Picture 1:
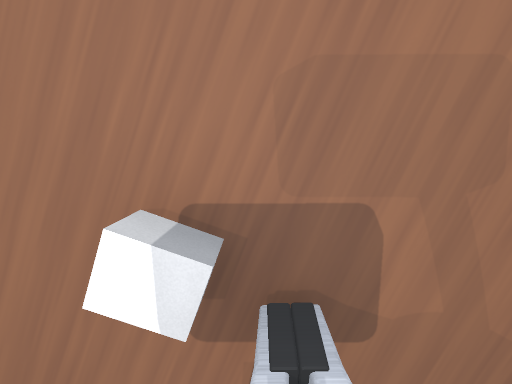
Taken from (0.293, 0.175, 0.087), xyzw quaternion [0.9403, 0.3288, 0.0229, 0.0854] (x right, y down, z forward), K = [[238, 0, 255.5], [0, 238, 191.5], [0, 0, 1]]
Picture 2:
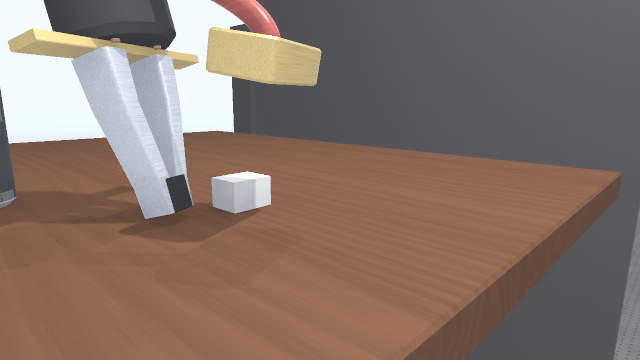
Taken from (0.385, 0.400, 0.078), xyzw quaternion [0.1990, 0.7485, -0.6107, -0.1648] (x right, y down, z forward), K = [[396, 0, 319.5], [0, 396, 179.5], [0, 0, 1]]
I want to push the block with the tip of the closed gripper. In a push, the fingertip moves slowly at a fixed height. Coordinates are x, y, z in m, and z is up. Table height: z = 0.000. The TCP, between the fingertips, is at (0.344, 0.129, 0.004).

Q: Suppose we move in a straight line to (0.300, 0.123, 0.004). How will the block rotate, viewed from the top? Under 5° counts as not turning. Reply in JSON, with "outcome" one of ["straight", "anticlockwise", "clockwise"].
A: {"outcome": "straight"}

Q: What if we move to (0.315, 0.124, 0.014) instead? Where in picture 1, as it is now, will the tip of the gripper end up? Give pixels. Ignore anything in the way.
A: (217, 309)
